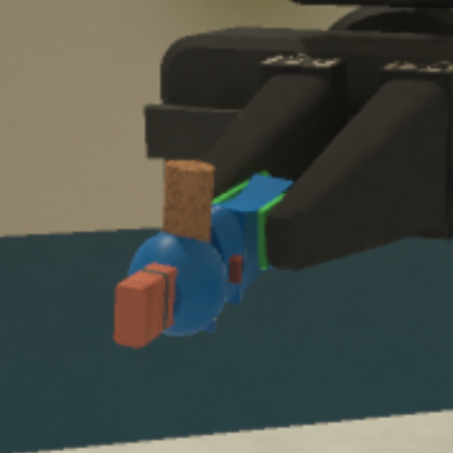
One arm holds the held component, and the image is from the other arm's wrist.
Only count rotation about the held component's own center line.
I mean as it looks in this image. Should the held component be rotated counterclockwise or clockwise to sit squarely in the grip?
Counterclockwise

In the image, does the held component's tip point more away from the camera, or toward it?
Toward

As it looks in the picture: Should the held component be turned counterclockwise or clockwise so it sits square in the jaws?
Counterclockwise

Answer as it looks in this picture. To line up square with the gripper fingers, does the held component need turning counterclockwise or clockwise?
Counterclockwise

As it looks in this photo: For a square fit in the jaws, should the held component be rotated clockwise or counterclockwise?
Counterclockwise
